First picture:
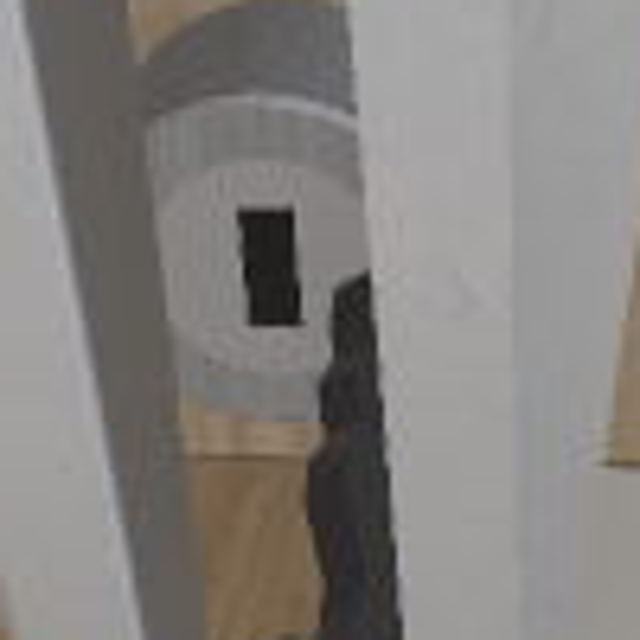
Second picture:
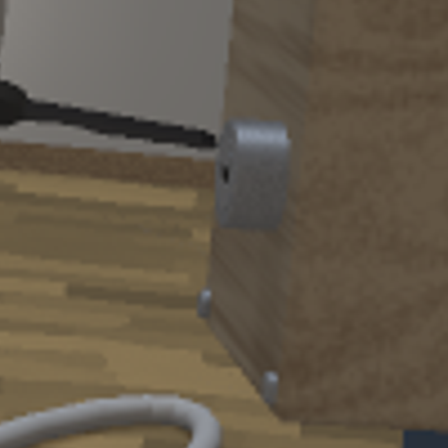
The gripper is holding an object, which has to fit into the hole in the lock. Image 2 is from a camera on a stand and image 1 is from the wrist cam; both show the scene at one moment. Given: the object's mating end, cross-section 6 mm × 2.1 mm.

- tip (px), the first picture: (363, 291)
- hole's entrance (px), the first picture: (270, 268)
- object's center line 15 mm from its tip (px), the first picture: (357, 480)
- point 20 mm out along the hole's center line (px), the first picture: (205, 522)
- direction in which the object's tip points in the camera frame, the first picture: [0.05, -0.73, 0.69]
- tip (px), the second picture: (215, 143)
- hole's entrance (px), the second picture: (224, 173)
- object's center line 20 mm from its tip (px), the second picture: (98, 122)
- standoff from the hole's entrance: 2.1 mm
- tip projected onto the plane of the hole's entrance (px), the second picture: (227, 144)
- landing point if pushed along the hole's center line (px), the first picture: (369, 266)
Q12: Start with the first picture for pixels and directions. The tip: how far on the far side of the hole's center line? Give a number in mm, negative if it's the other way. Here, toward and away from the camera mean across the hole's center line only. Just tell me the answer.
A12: -1.4
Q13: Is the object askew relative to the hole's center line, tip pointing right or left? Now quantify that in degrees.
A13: left, 6°
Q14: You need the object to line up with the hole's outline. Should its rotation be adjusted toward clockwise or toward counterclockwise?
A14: It should be adjusted toward clockwise.
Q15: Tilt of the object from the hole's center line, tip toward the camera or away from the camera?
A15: away
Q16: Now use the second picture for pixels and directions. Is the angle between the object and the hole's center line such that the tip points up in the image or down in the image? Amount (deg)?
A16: down, 6°
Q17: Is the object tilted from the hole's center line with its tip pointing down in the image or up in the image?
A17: down
